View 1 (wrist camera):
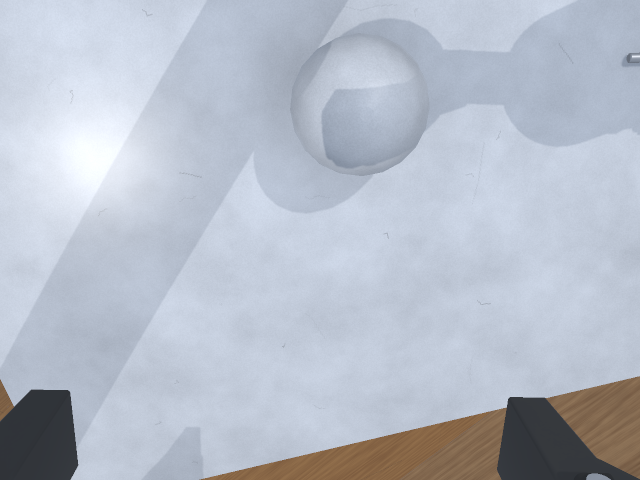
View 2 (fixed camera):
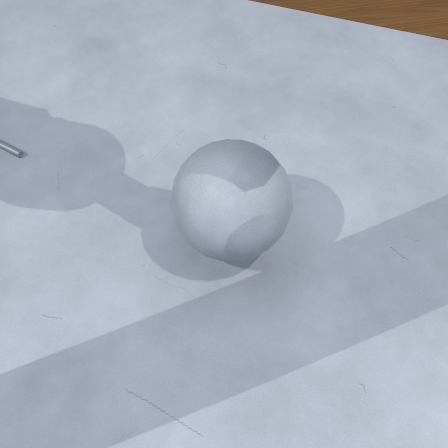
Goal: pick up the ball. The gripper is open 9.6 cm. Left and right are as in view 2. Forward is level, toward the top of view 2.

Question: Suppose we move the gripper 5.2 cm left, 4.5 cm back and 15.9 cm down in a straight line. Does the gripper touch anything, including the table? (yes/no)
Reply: no
